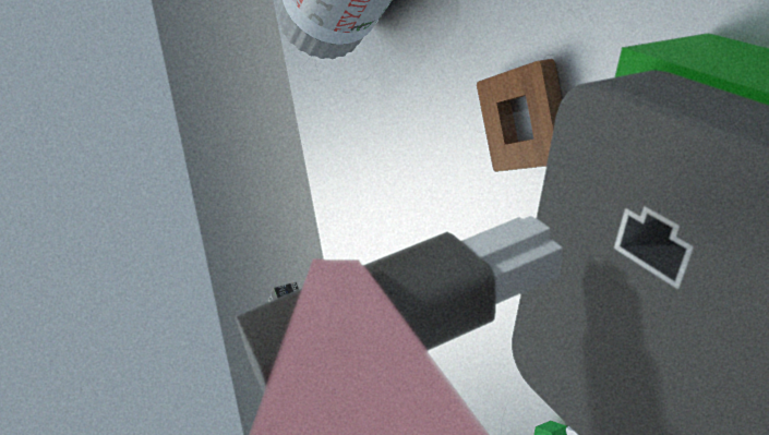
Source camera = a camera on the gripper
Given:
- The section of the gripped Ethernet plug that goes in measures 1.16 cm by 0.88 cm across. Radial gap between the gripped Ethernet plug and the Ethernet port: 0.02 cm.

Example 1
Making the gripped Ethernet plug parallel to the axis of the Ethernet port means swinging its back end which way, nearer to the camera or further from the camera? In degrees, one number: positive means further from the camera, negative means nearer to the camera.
-8
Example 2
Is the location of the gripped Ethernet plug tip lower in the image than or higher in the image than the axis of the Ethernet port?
Higher
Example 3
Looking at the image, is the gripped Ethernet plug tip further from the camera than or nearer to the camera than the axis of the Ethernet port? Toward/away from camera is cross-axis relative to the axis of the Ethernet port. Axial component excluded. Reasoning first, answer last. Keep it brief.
Tip at x=540, y=245, Ethernet port at x=651, y=247
Gap along the axis ≈ 13.7 mm
Pushed straight in, it lands at x=596, y=228
Its miss has a component of 43.5 px further from the camera
Scale that way ≈ 4.24 px/mm
Offset = 43.5 / 4.24 = 10.3 mm
Final answer: Further
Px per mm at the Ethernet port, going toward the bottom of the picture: 5.9
